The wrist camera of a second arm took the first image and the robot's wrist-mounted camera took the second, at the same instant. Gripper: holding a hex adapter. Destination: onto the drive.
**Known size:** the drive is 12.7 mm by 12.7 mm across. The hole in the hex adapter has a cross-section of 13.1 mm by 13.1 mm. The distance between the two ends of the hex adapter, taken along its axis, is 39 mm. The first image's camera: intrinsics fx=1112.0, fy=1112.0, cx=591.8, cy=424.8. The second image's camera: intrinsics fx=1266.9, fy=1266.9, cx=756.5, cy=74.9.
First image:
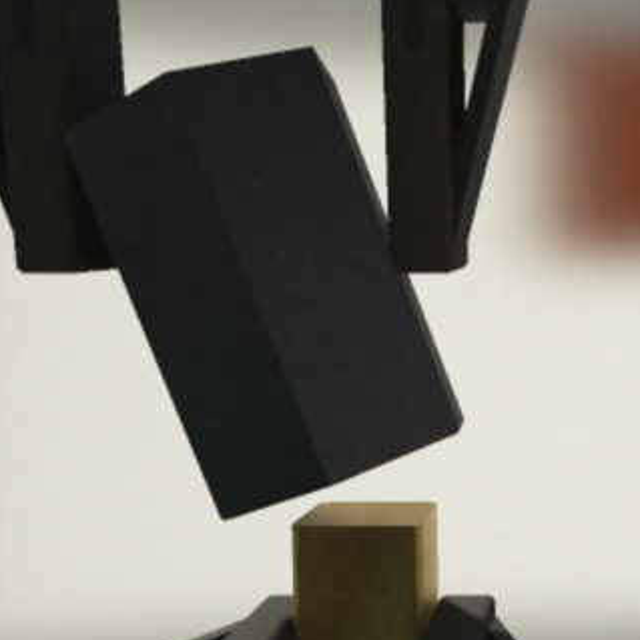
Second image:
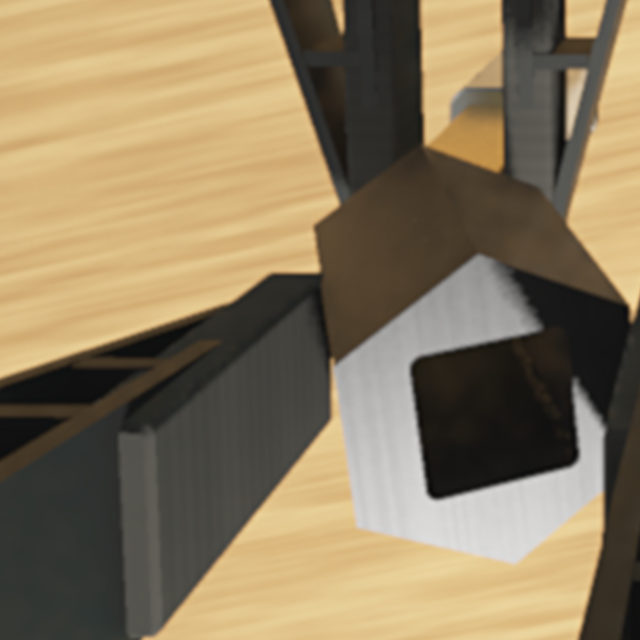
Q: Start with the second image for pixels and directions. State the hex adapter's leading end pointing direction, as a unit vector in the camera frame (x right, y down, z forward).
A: [-0.36, -0.18, 0.91]
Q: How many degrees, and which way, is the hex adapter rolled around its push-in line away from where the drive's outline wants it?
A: 5° counterclockwise.
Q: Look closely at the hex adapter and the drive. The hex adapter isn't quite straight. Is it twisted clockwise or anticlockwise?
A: anticlockwise
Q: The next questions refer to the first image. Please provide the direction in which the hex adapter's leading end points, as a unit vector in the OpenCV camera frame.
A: [0.35, 0.93, 0.10]
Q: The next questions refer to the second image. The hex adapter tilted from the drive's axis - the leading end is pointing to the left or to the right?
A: Left
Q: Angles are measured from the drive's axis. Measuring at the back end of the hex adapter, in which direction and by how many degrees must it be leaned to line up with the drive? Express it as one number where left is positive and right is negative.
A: +20°
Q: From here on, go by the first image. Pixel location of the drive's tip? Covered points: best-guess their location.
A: (367, 513)
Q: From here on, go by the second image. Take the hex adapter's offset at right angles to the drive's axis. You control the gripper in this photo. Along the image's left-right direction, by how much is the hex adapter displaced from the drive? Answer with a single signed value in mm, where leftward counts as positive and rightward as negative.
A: -2 mm
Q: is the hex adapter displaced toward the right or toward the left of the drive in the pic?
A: toward the right
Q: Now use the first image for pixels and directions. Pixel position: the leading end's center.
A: (352, 469)
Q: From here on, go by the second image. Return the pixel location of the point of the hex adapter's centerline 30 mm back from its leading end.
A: (480, 372)
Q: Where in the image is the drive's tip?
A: (431, 247)
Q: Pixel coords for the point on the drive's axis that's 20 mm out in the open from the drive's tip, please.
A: (383, 311)
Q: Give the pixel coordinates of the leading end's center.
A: (436, 264)
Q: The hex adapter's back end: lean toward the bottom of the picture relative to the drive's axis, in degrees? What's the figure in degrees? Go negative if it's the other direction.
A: 1
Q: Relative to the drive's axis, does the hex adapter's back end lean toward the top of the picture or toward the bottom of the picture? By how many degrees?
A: Down, 1°
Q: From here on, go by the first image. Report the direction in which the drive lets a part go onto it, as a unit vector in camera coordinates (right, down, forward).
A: [0.00, 0.99, 0.11]
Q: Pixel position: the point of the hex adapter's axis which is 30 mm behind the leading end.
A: (240, 189)
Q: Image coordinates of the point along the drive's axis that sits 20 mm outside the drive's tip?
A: (363, 317)
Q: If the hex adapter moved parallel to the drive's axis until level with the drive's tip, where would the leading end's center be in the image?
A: (353, 512)
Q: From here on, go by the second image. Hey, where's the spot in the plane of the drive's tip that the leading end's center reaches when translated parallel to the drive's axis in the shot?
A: (445, 251)
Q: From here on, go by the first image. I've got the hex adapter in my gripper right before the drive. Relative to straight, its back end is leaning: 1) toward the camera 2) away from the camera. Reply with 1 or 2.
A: 2
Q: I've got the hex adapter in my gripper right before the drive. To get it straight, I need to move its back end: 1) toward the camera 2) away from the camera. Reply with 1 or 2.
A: 1
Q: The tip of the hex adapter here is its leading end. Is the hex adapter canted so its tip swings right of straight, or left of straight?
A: Right
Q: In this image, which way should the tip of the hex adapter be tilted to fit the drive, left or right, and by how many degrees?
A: Left, 20 degrees
